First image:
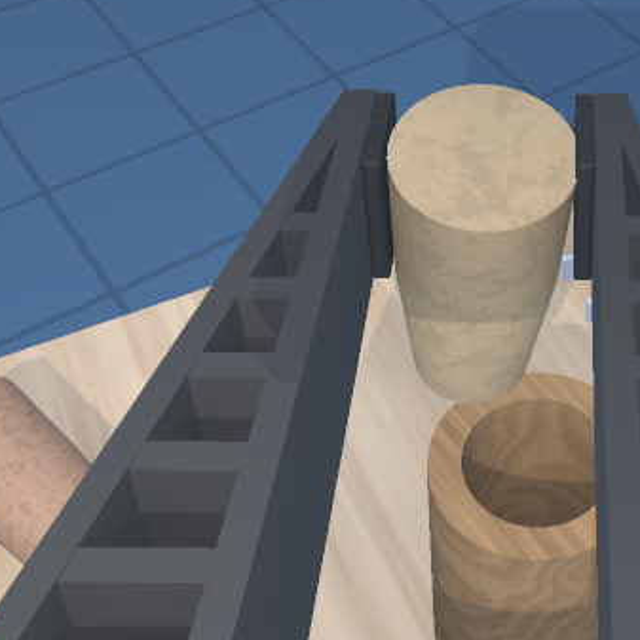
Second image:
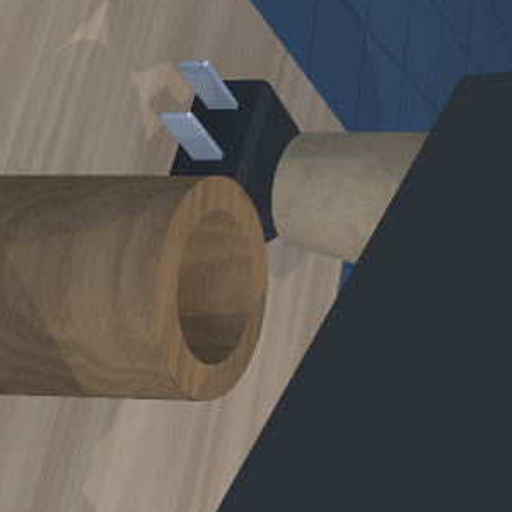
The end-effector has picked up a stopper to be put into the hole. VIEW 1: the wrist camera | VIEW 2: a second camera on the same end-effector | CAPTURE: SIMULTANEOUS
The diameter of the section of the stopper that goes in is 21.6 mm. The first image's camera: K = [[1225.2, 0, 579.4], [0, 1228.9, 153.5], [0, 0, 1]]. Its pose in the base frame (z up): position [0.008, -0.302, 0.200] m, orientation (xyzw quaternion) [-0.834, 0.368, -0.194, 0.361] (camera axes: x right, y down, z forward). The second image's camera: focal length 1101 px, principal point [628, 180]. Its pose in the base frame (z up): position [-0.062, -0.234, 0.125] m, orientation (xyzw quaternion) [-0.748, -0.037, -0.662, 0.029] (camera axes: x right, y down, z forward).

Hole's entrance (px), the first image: [537, 460]
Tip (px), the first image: [471, 353]
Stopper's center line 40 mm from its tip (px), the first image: [482, 178]
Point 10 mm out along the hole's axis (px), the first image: [539, 418]
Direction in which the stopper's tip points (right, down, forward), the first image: [-0.10, 0.65, 0.75]
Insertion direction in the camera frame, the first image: [-0.06, 0.75, 0.66]
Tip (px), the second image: [302, 189]
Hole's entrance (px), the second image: [217, 287]
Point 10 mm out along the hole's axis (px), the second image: [284, 288]
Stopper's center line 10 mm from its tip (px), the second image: [366, 198]
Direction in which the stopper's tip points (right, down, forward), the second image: [-0.97, -0.12, 0.20]
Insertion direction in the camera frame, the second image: [-0.99, -0.01, 0.12]
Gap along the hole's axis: 11.8 mm
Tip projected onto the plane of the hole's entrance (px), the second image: [225, 189]
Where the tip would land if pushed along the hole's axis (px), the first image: [471, 402]
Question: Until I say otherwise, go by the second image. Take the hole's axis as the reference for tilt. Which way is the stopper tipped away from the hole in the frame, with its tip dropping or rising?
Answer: rising
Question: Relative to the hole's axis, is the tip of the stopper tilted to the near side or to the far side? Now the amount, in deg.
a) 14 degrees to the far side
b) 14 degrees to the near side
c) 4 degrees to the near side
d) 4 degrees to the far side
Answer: d
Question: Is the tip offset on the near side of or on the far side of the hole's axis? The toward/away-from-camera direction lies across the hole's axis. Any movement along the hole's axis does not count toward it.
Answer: Far side
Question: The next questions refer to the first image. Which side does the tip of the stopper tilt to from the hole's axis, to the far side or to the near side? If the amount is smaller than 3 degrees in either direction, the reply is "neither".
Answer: Far side
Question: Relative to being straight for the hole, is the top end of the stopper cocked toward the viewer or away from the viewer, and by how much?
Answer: Toward the viewer, 8°
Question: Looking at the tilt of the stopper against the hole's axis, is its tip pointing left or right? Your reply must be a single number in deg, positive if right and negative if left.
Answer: -2
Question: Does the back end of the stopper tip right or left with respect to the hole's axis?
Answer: Right
